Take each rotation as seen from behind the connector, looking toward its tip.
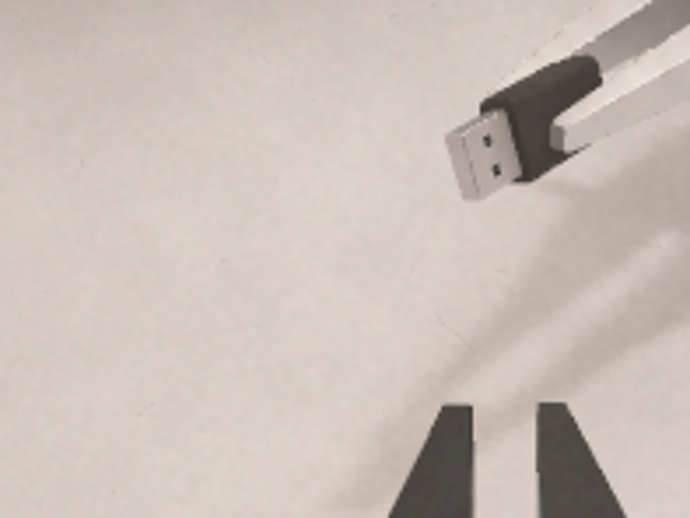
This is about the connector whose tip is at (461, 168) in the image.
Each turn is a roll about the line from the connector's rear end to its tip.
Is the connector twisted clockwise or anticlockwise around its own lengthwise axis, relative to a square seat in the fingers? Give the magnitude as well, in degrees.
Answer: 22° clockwise
